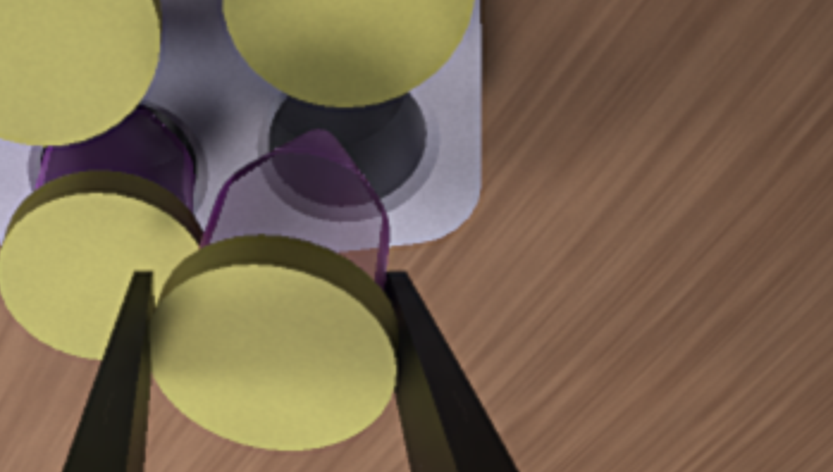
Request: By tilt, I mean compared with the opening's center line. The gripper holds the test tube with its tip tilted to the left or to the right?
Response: The tip is tilted to the right.
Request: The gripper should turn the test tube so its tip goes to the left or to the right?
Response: So the tip goes to the left.
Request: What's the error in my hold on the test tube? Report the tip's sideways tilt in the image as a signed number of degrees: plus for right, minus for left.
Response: 11°
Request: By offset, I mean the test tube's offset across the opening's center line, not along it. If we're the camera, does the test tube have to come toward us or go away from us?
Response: away from us
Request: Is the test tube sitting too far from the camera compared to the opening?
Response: No
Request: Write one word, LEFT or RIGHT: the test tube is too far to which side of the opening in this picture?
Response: LEFT
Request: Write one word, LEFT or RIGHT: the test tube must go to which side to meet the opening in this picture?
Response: RIGHT
